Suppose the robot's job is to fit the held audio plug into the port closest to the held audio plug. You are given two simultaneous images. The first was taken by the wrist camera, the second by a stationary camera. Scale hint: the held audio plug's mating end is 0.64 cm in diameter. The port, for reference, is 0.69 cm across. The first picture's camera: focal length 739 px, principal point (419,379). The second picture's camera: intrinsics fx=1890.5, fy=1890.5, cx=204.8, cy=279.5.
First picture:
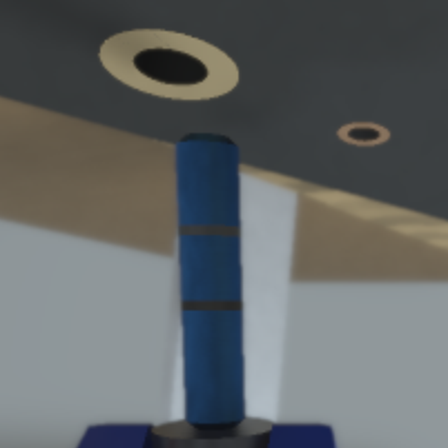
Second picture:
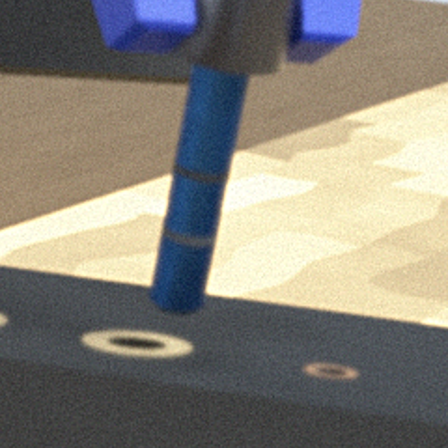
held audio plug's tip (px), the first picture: (207,137)
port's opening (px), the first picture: (171,67)
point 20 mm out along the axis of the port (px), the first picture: (163,269)
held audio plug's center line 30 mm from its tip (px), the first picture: (215,426)
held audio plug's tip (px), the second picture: (174,307)
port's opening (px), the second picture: (137,343)
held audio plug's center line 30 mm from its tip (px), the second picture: (224,55)
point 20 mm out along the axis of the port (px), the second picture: (152,171)
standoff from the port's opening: 5.2 mm
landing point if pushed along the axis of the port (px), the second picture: (170,351)
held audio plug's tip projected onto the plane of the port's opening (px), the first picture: (208,89)

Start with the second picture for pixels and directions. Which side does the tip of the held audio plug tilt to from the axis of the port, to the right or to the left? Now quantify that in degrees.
left, 5 degrees

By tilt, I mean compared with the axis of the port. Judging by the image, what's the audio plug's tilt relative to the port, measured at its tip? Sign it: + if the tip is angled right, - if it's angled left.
-5°

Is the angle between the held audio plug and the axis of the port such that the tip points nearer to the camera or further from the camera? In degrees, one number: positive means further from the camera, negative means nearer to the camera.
13

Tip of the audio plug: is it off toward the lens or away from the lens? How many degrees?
Away from the lens, 13°

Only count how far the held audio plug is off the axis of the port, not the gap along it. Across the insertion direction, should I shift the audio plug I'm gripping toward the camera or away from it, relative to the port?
I should shift it away from the camera.

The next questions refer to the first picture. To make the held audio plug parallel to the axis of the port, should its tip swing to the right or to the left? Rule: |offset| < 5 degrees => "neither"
neither
